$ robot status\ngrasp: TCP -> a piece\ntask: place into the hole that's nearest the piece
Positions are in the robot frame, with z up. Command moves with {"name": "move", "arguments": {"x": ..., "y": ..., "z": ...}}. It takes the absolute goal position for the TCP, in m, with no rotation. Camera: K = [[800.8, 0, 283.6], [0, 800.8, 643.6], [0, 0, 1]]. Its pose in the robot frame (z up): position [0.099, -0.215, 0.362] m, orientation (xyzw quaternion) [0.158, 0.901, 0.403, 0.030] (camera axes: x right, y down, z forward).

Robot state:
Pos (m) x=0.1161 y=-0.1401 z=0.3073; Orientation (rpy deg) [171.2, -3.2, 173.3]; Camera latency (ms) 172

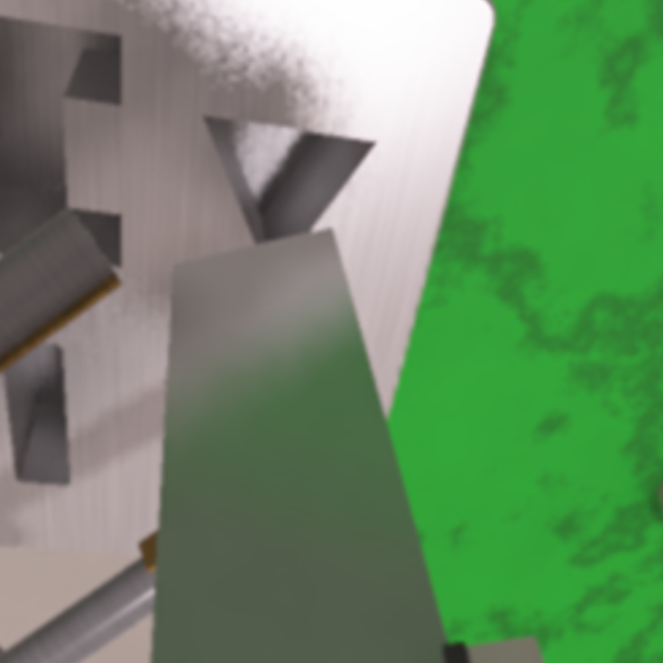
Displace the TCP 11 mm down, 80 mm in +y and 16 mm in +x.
{"name": "move", "arguments": {"x": 0.1321, "y": -0.0601, "z": 0.2963}}
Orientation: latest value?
[171.2, -3.2, 173.3]
